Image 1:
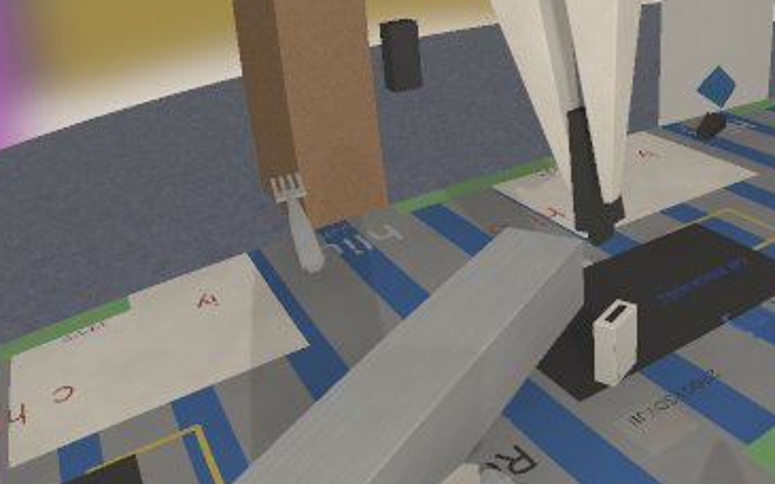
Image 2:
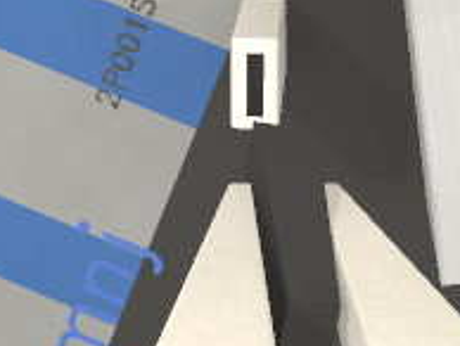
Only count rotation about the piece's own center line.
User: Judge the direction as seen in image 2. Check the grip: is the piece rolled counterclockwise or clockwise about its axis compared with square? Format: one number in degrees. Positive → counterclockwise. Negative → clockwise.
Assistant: -10
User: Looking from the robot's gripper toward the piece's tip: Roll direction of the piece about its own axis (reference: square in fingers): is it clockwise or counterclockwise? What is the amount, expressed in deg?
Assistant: Clockwise, 10°
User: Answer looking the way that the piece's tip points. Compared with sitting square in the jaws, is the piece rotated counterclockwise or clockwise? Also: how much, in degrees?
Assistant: Clockwise, 10°
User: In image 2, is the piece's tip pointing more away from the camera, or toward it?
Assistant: Away
